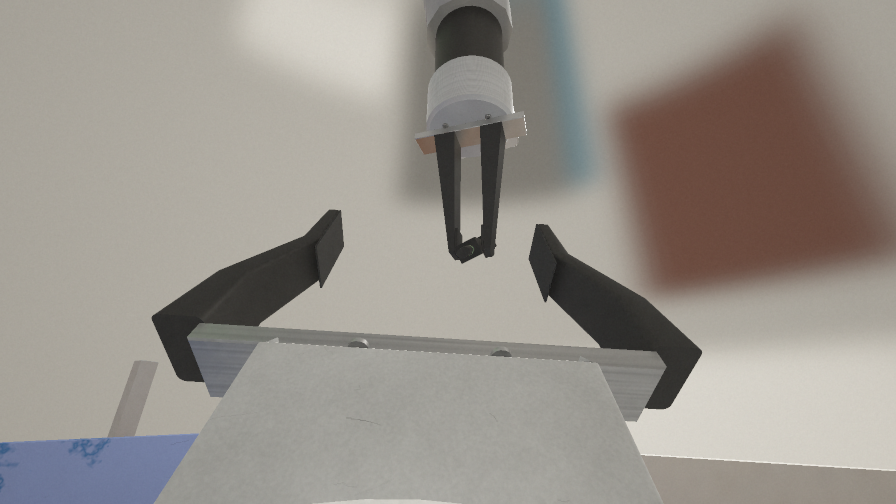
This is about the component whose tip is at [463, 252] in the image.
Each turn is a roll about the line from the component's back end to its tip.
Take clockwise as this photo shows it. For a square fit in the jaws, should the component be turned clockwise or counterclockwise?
clockwise
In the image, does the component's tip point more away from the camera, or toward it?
toward
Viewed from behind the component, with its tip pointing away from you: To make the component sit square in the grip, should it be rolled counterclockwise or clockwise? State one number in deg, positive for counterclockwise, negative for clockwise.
20.8
